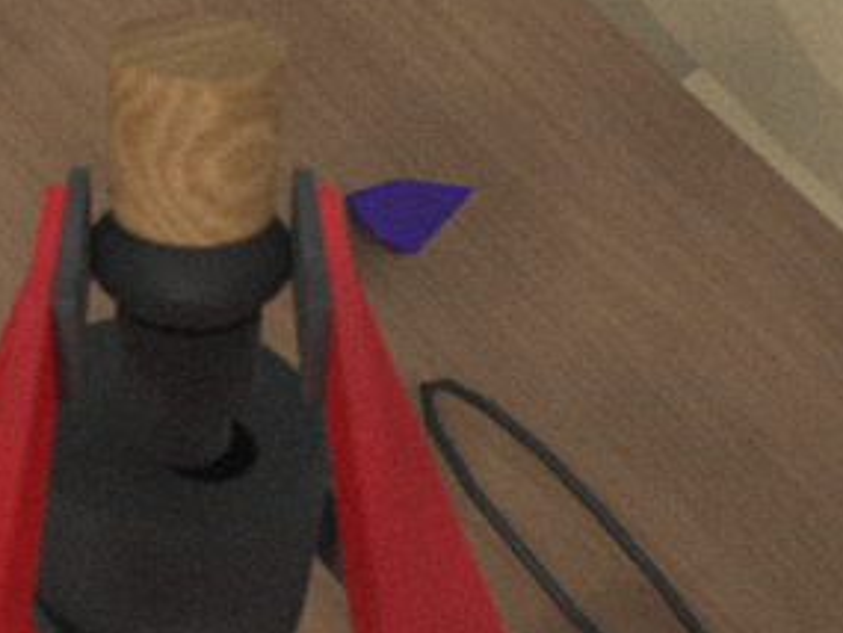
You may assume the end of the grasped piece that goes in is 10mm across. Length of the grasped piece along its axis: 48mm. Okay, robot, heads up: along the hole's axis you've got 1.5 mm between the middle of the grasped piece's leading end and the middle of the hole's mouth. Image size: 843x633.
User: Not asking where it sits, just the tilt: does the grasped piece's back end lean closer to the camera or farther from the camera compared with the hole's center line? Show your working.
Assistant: Leading end at [184, 440]
30 mm back along its center line: [192, 209]
If it were straight, that would be at [208, 222]
The difference has a component of 12.5 px farther from the camera
At about 5.28 px/mm, that's 12.5 / 5.28 = 2.4 mm
Its back end leans asin(2.4 / 30) = 5° that way, so its leading end points closer to the camera
=> farther

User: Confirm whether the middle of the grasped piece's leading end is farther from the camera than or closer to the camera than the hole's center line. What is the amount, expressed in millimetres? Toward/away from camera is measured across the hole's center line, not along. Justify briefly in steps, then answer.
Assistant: Leading end at [184, 440], hole at [208, 446]
Gap along the axis ≈ 1.5 mm
Pushed straight in, it lands at [183, 450]
Its miss has a component of 6.7 px closer to the camera
Scale that way ≈ 5.97 px/mm
Offset = 6.7 / 5.97 = 1.1 mm
=> closer, 1.1 mm

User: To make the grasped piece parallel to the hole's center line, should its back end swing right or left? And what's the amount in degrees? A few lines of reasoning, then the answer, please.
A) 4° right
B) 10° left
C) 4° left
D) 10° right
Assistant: Leading end at [184, 440]
30 mm back along its center line: [192, 209]
If it were straight, that would be at [208, 222]
The difference has a component of 18.5 px left
At about 9.66 px/mm, that's 18.5 / 9.66 = 1.9 mm
Its back end leans asin(1.9 / 30) = 4° that way, so its leading end points right
=> A
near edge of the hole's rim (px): [204, 481]
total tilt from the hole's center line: 6°
